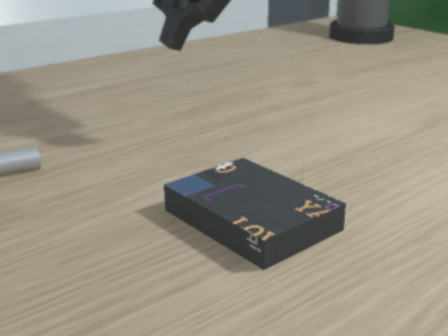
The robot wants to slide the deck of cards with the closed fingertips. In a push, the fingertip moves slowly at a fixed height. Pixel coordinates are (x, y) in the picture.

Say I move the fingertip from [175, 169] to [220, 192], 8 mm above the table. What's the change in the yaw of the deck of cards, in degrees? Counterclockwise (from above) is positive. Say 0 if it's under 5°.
0
